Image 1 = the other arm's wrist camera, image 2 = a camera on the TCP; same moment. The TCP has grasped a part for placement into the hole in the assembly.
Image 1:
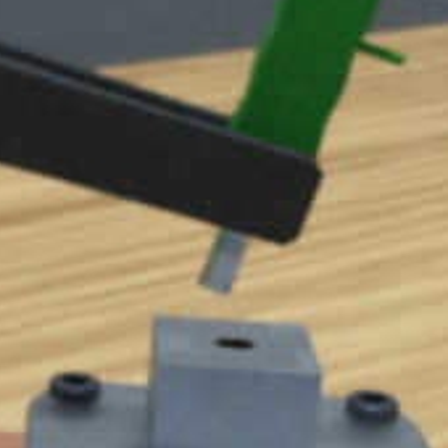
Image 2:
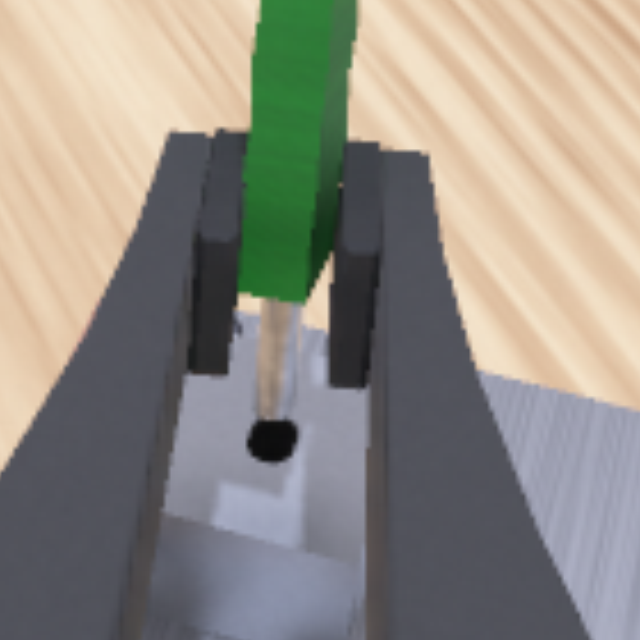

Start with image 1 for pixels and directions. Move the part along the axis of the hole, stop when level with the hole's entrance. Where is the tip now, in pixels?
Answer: [208, 343]
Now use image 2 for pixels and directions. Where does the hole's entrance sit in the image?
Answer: [272, 438]
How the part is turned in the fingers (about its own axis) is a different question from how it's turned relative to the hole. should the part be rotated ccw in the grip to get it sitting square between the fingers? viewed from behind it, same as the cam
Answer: yes
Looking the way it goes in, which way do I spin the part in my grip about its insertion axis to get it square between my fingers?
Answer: Counterclockwise
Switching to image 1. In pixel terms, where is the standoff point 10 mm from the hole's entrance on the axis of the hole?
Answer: [243, 256]
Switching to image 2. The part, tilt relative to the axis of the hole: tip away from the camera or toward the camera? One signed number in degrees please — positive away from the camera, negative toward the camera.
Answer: -17
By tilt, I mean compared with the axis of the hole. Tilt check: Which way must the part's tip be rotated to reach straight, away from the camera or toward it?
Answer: The tip must be rotated 17° away from the camera.
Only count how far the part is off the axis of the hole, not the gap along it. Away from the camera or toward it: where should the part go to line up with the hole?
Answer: Away from it
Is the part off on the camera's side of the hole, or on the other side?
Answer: the camera's side
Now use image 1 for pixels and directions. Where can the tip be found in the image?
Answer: [213, 289]
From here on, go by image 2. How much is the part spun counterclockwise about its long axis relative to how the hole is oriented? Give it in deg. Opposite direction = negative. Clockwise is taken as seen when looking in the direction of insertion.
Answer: 1
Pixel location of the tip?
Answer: [273, 406]
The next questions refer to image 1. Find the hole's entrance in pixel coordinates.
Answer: [234, 343]
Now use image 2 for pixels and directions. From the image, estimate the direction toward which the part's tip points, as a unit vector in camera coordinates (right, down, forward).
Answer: [-0.05, 0.90, 0.43]
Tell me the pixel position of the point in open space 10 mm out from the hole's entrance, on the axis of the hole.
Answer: [285, 332]
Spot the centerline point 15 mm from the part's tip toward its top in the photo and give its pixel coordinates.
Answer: [293, 191]
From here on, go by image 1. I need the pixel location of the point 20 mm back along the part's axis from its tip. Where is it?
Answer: [282, 115]
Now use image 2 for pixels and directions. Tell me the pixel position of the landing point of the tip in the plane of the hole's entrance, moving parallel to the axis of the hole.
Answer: [266, 471]
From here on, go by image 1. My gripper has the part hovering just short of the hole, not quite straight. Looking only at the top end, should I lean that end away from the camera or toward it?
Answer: Toward the camera.
